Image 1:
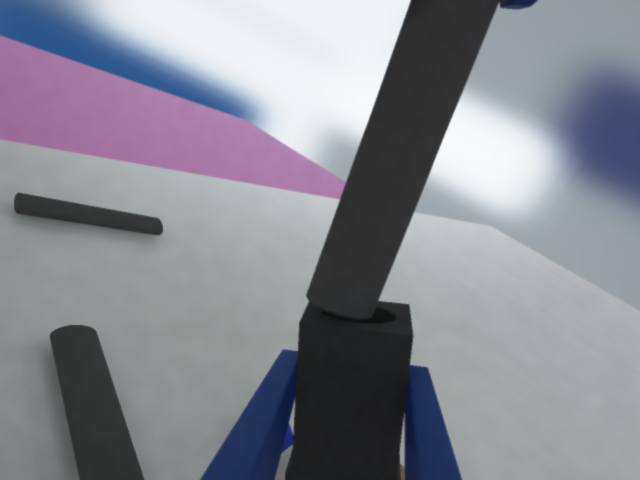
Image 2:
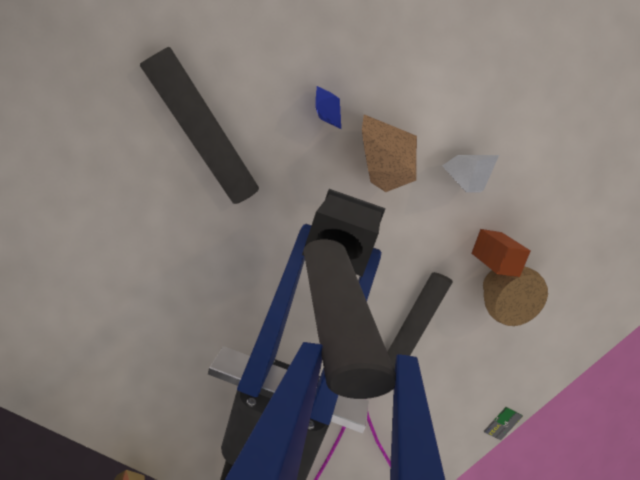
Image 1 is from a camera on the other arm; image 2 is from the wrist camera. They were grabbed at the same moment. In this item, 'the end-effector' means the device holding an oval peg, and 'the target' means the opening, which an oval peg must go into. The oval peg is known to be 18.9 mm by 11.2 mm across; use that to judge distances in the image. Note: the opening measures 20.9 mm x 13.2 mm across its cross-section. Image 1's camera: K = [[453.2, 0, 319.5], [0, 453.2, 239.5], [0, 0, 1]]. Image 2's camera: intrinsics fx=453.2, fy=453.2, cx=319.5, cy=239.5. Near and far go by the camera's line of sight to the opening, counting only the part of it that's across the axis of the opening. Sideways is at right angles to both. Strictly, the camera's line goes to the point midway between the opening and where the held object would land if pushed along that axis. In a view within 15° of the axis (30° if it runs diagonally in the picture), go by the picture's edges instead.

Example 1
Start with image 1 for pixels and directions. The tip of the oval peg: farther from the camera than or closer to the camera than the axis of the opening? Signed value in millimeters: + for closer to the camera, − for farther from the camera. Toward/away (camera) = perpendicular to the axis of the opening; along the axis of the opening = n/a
+4
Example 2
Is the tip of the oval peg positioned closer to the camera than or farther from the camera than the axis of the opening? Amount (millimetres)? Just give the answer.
4 mm closer
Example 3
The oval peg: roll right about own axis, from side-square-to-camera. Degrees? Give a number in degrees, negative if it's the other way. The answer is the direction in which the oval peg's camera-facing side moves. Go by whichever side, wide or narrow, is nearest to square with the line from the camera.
+14
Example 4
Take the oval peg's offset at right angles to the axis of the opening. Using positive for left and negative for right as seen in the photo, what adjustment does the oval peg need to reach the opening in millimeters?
-5 mm
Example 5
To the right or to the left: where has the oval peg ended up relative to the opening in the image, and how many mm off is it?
To the left, 5 mm
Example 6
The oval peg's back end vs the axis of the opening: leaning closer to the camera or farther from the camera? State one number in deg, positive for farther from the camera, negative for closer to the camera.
-1
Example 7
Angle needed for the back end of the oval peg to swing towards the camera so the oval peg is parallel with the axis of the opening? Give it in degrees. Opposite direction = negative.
-1
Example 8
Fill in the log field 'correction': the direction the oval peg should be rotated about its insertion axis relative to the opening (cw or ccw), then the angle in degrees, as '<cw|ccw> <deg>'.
cw 12
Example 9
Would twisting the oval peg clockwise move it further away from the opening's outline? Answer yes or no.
No
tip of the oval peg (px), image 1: [338, 308]
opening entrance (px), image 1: [358, 312]
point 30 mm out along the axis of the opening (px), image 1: [367, 205]
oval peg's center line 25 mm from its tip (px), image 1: [370, 222]
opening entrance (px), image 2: [339, 244]
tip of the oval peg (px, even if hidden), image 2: [324, 250]
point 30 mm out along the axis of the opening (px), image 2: [330, 266]
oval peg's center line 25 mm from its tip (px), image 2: [331, 274]
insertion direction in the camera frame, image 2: [0.16, -0.27, 0.95]
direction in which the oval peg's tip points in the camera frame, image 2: [-0.10, -0.35, 0.93]
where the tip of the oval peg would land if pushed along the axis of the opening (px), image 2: [325, 249]
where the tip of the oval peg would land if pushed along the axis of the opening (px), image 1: [337, 316]
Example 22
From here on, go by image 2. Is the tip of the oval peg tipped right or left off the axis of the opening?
left
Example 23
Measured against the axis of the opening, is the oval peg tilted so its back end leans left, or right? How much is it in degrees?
15 deg right
